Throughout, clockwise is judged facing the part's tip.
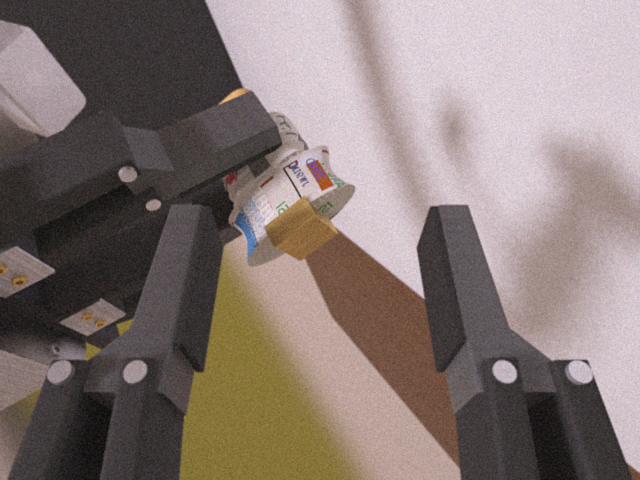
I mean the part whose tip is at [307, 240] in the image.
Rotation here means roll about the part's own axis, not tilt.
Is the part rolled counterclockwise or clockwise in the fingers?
Counterclockwise

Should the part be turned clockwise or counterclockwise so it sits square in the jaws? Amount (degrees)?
Clockwise, 20°
